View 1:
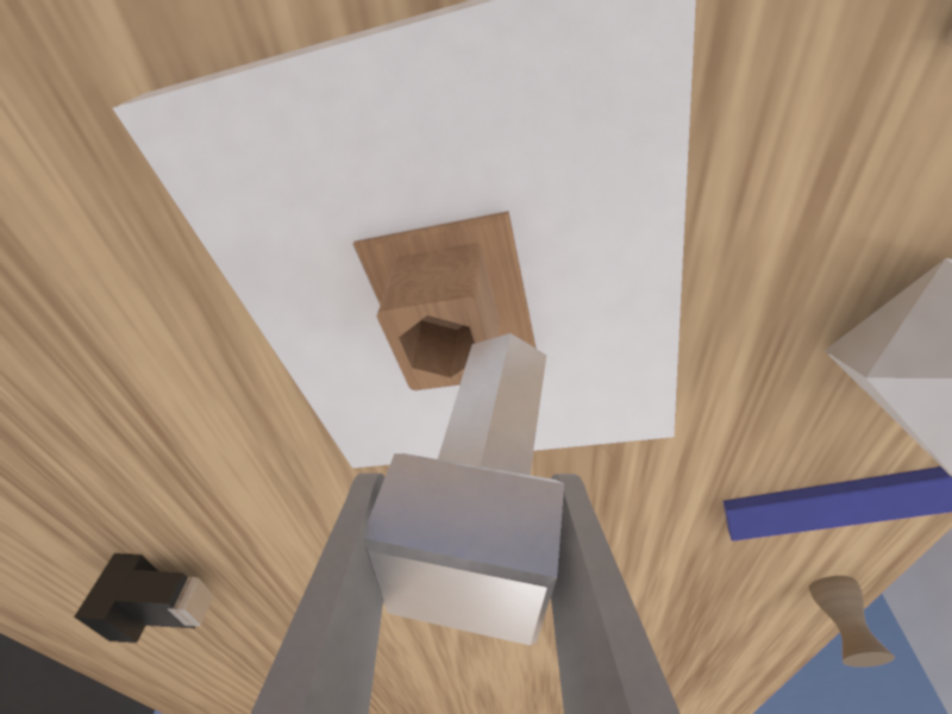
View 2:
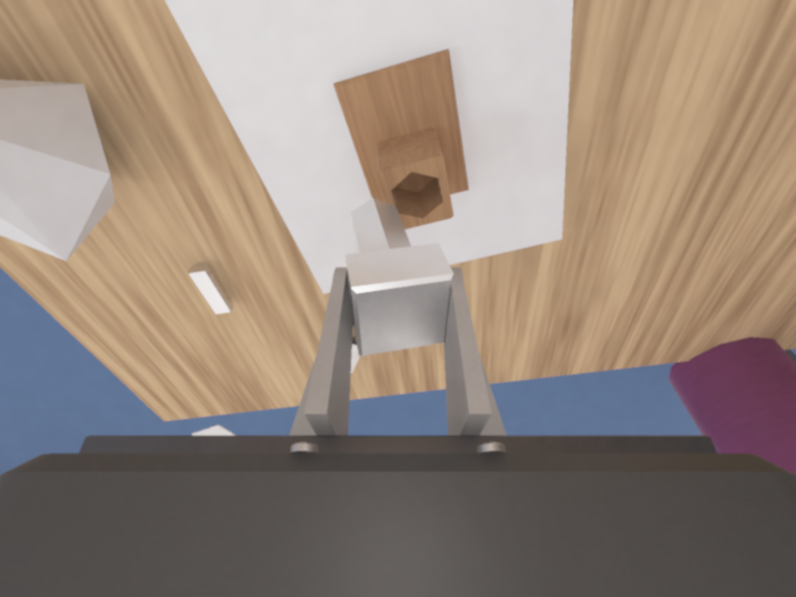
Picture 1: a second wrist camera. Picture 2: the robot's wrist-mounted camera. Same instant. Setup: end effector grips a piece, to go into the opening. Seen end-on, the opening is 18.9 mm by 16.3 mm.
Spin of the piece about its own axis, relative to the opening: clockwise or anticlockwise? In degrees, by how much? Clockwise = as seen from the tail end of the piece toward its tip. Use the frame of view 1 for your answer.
14.1° clockwise

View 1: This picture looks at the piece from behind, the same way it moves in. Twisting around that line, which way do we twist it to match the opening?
Counterclockwise.

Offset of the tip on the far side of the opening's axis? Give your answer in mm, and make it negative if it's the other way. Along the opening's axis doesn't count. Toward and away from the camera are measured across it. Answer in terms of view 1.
-5

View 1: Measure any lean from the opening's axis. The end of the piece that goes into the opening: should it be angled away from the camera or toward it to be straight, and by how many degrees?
Away from the camera, 2.7°

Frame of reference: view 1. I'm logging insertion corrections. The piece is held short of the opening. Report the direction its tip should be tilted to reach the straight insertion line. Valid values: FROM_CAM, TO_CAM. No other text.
FROM_CAM

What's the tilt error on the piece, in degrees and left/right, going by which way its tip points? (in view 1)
7.9° right

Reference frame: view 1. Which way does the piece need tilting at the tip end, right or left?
Left
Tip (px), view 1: (508, 365)
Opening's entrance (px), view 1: (439, 348)
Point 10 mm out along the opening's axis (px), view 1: (434, 379)
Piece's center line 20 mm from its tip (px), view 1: (491, 443)
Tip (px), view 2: (374, 221)
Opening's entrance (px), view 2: (417, 196)
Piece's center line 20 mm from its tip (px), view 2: (384, 256)
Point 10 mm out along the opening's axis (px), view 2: (420, 212)
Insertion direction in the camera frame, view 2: [-0.06, -0.70, 0.71]
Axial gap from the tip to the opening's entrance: 9 mm
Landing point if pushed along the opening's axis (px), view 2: (373, 207)
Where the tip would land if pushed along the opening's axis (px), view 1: (508, 338)
